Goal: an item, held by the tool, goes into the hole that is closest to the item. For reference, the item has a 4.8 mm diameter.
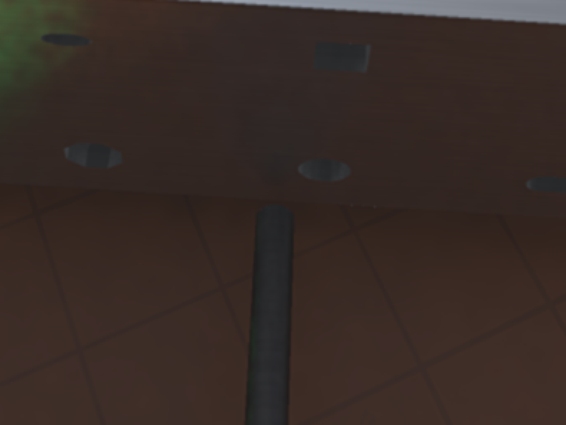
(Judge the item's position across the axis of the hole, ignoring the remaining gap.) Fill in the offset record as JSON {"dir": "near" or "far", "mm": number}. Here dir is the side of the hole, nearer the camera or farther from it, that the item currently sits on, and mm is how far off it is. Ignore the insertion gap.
{"dir": "far", "mm": 7.5}
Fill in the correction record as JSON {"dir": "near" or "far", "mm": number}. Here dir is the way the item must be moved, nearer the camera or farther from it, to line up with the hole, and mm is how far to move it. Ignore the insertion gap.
{"dir": "near", "mm": 7.5}
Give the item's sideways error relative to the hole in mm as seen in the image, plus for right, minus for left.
-5.8 mm
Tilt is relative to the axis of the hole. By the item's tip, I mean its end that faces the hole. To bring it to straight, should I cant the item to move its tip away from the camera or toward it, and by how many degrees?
Tip toward the camera, 4°
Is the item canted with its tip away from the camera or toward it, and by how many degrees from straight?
Tip away from the camera, 4°
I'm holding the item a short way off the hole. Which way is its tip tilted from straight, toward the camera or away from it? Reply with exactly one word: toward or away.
away
